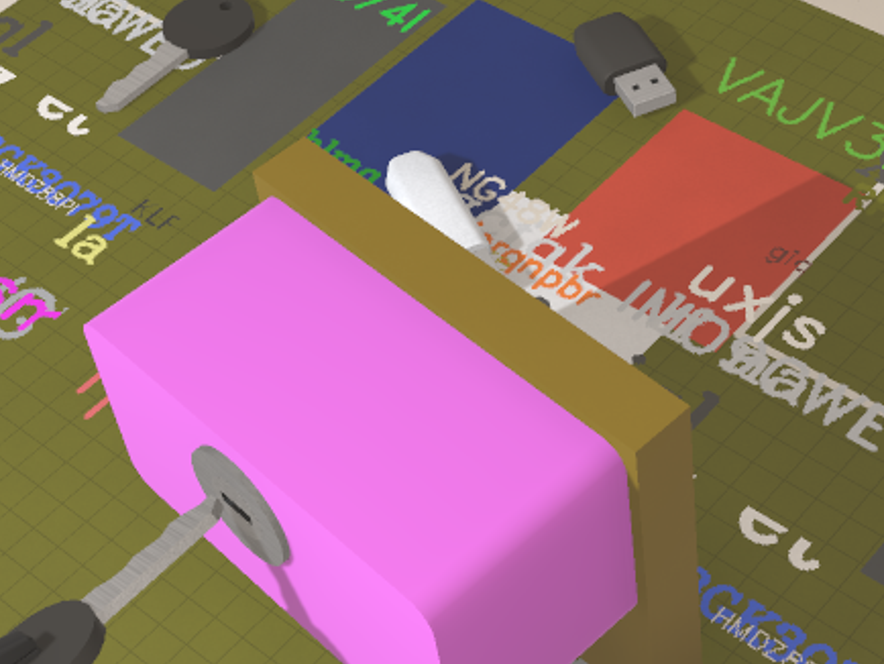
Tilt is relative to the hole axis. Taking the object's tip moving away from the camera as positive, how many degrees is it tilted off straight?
-5°

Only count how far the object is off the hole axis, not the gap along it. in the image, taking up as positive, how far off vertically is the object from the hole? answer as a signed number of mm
+3.2 mm

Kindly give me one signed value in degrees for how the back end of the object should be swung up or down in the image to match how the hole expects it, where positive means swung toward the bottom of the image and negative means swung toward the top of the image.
-4°

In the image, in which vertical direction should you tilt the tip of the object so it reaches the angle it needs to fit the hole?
Down
